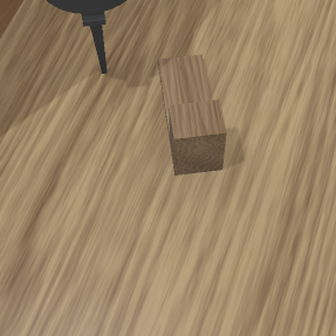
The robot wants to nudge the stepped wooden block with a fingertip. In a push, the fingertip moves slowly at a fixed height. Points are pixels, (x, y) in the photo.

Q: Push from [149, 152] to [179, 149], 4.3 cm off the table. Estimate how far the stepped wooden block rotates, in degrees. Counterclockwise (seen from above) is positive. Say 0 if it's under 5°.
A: 6
